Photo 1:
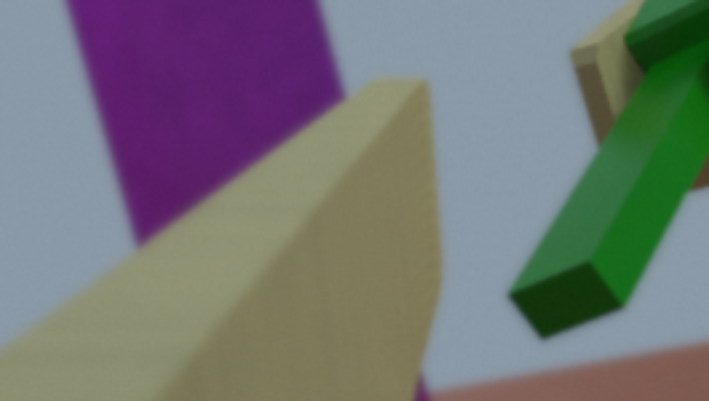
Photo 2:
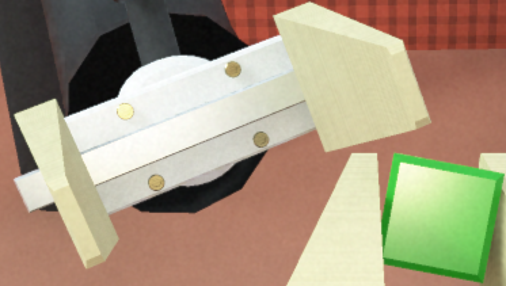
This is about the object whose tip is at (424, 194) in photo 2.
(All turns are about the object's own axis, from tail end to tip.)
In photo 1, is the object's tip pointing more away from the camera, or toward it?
Toward

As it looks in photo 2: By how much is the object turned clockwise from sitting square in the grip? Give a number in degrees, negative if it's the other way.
11

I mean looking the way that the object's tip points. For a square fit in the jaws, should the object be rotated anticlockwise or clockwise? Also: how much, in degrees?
11° anticlockwise
